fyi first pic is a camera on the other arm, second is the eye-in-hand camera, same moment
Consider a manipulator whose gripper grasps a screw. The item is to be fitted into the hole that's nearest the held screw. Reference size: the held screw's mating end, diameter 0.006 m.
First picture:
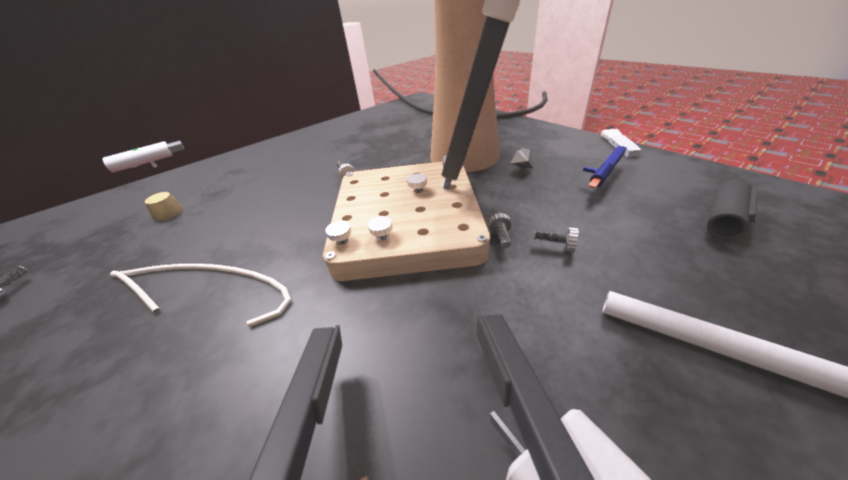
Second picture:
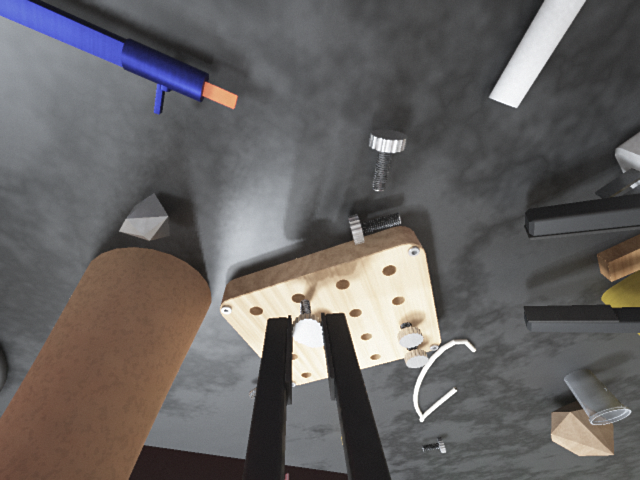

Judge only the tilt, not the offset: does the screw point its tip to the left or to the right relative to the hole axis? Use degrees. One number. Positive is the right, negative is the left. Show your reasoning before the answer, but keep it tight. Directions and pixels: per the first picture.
Tip at (445, 187)
10 mm back along its center line: (449, 176)
If it were straight, that would be at (445, 175)
The difference has a component of 3.7 px to the right
At about 1.42 px/mm, that's 3.7 / 1.42 = 2.6 mm
Its back end leans asin(2.6 / 10) = 15° that way, so its tip points to the left
=> -15

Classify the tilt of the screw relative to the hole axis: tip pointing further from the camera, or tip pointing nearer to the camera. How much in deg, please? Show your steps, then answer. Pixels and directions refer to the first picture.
If it were straight, the screw would be seen about 60° from end-on
It's seen about 56° from end-on
Its back end leans 60 - 56 = 4° nearer to the camera, so its tip points further from the camera
=> Further, 4°

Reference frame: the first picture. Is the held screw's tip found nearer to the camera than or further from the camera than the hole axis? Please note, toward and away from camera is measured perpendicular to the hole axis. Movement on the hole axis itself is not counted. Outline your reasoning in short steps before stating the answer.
The first picture: tip at (445, 187), hole at (451, 186)
The second picture: tip at (305, 303), hole at (298, 298)
Let g be the gap along the axis, d the offset away from the first picture's camera, and s the offset to the right in the first picture
s ≈ -4.4 mm
In the first picture it looks -0.5 mm out along the axis: 0.86 g + 0.5 d + 0.01 s = -0.5
In the second picture it looks 3.5 mm across the axis (right is positive): -0.96 d - 0.26 s = 3.5
Solving: g = 0.9 mm, d = -2.5 mm
=> Nearer

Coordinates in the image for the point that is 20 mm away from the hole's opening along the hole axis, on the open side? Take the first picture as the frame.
(451, 161)

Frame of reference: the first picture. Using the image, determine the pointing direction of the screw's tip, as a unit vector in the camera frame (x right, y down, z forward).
[-0.17, 0.70, 0.70]

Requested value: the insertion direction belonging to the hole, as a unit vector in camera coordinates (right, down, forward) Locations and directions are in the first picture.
[0.09, 0.77, 0.63]

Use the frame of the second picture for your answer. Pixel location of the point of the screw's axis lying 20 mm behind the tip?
(306, 327)

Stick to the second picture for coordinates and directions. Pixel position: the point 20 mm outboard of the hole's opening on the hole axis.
(299, 329)

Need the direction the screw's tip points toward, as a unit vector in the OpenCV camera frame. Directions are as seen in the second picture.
[-0.09, -0.36, 0.93]

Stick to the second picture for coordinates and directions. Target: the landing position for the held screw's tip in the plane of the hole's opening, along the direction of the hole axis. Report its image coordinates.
(305, 302)

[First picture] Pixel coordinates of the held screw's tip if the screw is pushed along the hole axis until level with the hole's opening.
(445, 188)

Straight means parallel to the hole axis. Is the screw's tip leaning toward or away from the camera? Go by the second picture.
It's leaning away from the camera.

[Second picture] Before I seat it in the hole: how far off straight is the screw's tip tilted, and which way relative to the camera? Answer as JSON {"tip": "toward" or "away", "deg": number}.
{"tip": "away", "deg": 16}
